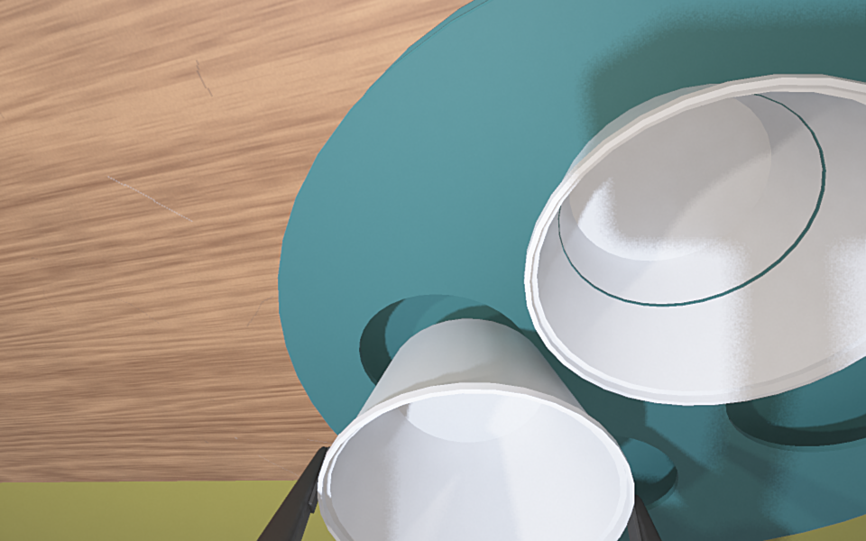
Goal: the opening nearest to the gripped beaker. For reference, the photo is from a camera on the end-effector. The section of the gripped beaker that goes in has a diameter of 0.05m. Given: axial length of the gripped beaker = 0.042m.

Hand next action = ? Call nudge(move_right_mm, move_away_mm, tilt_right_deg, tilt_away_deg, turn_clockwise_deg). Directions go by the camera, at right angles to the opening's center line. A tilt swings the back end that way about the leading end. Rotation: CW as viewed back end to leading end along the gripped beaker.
nudge(-8.0, -3.9, -5, 8, 0)
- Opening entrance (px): (444, 362)
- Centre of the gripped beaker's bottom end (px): (467, 385)
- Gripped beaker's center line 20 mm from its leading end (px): (470, 435)
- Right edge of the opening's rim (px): (533, 375)
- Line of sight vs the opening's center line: 47°
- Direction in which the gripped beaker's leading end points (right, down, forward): [0.03, -0.47, 0.88]
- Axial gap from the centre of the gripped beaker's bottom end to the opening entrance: 4.4 mm
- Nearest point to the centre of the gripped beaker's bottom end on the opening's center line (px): (443, 373)
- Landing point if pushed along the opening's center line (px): (468, 374)
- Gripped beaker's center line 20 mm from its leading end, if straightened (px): (462, 441)
